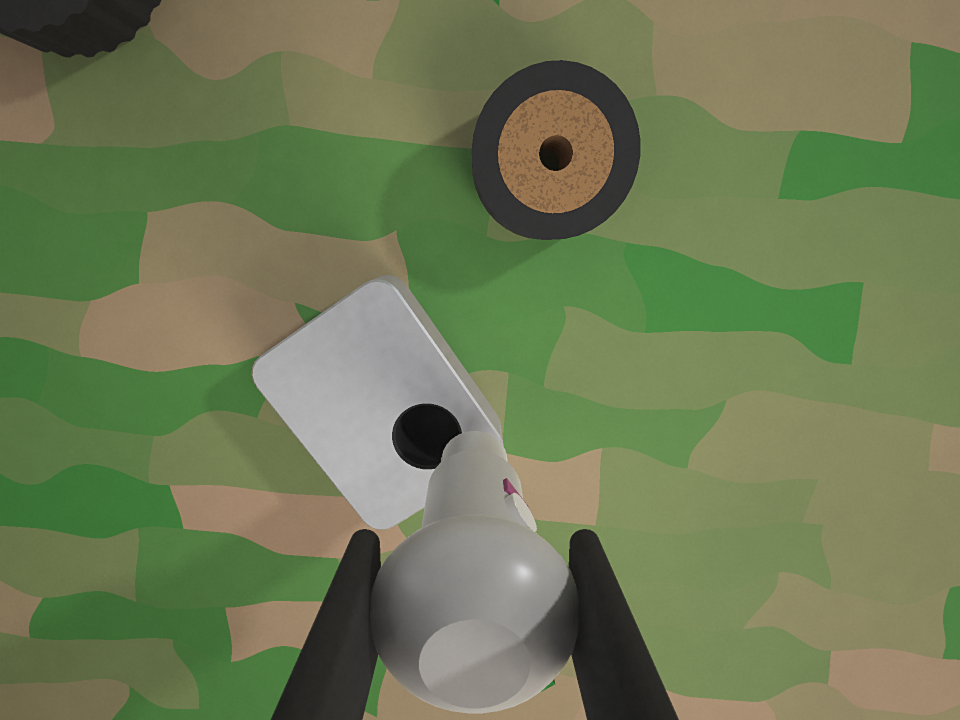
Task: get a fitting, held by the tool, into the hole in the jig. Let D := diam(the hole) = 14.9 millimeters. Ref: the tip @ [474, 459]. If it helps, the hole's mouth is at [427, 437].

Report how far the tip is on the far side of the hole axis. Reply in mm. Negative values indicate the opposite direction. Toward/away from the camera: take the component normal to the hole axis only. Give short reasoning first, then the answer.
Tip at [474, 459], hole at [427, 437]
Gap along the axis ≈ 8.1 mm
Pushed straight in, it lands at [474, 445]
Its miss has a component of 2.7 px away from the camera
Scale that way ≈ 4.06 px/mm
Offset = 2.7 / 4.06 = 0.7 mm
Final answer: 0.7
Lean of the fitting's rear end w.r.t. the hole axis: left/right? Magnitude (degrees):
0 degrees
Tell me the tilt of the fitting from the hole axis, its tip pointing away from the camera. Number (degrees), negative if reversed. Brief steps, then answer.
If it were straight, the fitting would be seen about 24° from end-on
It's seen about 28° from end-on
Its rear end leans 28 - 24 = 4° away from the camera, so its tip points toward the camera
Final answer: -4
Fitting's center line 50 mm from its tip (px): [474, 654]
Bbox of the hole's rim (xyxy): [394, 406, 459, 466]
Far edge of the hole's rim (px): [423, 466]
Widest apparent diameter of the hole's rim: 64 px
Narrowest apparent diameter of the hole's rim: 60 px
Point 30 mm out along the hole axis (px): [411, 502]
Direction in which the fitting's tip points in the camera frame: [0.00, -0.27, 0.96]
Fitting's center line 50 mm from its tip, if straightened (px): [474, 635]
